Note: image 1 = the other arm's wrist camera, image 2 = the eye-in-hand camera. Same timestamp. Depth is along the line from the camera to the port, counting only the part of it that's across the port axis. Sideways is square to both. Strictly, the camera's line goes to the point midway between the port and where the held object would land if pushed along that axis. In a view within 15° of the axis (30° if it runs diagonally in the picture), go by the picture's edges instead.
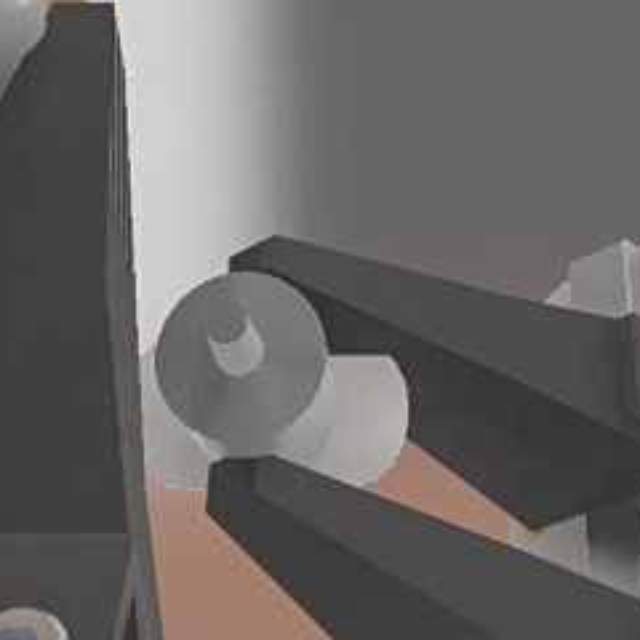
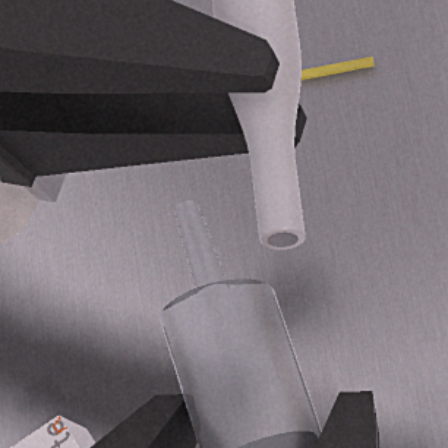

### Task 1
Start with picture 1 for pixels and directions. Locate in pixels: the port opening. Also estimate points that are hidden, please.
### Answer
[53, 218]

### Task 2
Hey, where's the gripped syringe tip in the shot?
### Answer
[225, 322]

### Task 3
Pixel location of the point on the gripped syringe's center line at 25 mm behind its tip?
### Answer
[244, 363]

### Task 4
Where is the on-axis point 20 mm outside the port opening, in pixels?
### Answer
[91, 290]

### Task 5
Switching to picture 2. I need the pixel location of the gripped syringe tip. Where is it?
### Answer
[186, 207]

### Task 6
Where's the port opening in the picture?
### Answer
[282, 239]

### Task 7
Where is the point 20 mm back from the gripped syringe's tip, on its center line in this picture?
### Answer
[218, 307]

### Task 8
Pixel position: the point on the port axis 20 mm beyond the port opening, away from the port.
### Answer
[294, 333]

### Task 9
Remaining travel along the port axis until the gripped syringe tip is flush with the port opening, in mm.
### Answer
0.7 mm

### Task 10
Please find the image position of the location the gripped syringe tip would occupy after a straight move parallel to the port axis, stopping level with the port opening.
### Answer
[185, 204]

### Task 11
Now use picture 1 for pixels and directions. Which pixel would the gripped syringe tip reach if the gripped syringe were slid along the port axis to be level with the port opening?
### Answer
[224, 320]

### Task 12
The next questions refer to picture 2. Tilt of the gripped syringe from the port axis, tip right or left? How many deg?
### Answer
11° left

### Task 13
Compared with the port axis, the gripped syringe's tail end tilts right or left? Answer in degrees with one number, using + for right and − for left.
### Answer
11

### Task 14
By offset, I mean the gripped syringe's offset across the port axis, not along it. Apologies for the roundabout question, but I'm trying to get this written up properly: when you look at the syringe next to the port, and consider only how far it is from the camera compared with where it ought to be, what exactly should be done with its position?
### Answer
Move it farther from the camera

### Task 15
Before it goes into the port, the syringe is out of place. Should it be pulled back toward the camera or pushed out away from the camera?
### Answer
Pushed out

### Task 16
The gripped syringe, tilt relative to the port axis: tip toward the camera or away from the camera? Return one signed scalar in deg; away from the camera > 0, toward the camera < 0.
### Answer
-1

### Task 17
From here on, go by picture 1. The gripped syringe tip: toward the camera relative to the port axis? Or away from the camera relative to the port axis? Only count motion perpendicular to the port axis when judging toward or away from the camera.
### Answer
toward

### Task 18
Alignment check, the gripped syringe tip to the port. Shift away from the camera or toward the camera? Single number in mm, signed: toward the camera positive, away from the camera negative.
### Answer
-19.3

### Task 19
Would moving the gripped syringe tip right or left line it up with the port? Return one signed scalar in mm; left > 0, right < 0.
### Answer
11.5

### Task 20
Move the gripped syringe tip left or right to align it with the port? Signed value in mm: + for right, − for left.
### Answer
-11.5
